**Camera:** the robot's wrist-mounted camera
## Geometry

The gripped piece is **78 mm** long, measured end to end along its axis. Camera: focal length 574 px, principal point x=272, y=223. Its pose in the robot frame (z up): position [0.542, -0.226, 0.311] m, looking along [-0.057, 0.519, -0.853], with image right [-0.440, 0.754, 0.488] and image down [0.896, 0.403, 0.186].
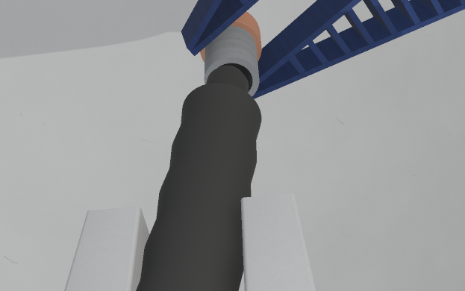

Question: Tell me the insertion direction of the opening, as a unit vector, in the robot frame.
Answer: [-0.67, 0.00, -0.74]

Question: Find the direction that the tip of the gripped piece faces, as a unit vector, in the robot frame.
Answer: [-0.73, 0.09, -0.68]

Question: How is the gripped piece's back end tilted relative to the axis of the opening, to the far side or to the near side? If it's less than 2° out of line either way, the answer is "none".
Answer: none

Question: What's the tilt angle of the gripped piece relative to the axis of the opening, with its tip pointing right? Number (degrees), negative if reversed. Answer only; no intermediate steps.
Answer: 7.1

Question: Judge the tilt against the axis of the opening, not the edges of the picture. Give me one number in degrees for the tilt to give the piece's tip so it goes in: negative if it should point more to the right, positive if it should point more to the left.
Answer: +7.1°

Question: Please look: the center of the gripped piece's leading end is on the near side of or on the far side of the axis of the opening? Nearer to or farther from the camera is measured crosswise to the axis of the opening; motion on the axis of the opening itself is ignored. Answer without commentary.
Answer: Near side

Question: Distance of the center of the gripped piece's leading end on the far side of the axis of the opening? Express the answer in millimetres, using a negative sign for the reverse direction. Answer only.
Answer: -7.0

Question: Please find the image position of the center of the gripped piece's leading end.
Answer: x=228, y=79

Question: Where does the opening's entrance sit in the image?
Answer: x=231, y=81

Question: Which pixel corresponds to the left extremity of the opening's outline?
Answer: x=211, y=81

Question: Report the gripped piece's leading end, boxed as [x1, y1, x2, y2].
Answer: [213, 65, 244, 92]

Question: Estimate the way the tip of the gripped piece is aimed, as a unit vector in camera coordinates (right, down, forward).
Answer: [0.06, -0.74, 0.67]

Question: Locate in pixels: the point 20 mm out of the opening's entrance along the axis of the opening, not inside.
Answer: x=233, y=128

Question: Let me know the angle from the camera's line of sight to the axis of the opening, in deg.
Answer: 33.7

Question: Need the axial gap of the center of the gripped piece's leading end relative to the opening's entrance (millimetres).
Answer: 9.5

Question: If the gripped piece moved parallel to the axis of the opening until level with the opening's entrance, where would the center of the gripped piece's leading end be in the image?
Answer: x=228, y=58
